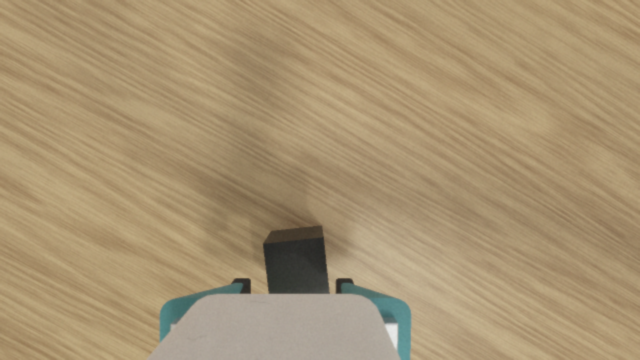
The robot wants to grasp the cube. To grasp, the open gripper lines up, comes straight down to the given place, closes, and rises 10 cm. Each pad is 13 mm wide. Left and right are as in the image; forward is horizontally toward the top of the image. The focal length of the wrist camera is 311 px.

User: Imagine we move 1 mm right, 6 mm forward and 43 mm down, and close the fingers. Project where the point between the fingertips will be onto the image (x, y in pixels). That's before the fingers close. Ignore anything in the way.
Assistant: (298, 257)

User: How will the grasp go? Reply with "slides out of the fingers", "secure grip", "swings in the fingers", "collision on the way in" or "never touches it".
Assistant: secure grip
